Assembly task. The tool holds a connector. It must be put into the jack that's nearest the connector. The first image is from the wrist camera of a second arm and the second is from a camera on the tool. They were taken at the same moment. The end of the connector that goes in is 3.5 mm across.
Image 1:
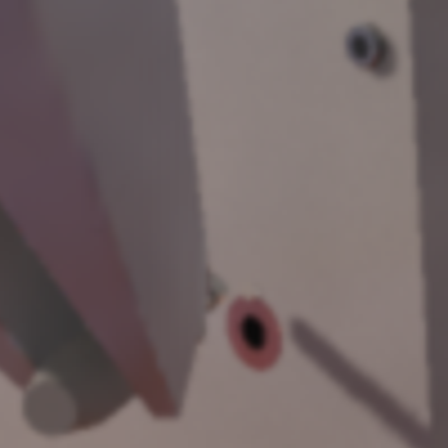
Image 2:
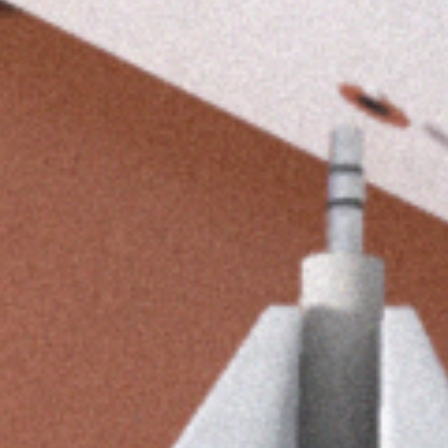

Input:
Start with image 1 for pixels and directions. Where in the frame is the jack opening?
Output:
[253, 332]

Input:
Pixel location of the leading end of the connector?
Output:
[213, 288]

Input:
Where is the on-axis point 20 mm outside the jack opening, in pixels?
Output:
[120, 379]

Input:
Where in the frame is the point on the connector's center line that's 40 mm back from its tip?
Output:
[75, 390]

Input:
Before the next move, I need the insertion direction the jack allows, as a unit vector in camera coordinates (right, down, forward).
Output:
[0.63, -0.29, 0.72]

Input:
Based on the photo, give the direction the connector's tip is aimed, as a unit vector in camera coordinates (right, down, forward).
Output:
[0.21, -0.32, 0.92]

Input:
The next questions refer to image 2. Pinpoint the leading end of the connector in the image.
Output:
[347, 129]

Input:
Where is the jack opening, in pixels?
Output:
[374, 105]

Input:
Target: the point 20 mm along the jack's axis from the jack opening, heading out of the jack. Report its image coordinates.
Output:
[282, 270]

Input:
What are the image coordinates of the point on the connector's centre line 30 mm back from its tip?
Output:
[339, 428]

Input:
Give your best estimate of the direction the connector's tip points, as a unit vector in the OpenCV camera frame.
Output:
[0.01, -0.93, 0.37]

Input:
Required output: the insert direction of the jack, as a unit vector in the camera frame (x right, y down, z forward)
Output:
[0.46, -0.83, 0.31]

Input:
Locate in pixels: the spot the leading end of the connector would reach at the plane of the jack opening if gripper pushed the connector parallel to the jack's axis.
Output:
[372, 84]

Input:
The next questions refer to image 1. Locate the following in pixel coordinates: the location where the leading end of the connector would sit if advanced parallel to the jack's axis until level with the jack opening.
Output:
[248, 277]

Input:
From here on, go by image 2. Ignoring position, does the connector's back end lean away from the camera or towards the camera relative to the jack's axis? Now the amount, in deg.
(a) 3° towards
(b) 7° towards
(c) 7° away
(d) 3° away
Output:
b

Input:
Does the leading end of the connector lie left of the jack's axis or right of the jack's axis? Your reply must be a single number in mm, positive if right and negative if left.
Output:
-1

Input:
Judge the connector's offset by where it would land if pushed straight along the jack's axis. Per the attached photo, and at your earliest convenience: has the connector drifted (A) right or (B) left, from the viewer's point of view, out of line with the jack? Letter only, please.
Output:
B

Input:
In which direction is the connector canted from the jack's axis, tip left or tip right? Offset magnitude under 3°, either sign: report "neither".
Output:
Left

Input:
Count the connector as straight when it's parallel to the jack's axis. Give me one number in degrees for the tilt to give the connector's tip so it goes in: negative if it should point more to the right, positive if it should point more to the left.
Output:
-26°

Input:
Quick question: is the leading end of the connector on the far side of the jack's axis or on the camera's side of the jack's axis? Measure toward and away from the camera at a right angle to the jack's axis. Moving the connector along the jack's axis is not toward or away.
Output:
Camera's side

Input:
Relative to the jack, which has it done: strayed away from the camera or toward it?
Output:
toward

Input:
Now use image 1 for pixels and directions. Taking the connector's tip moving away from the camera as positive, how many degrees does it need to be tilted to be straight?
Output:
-26°
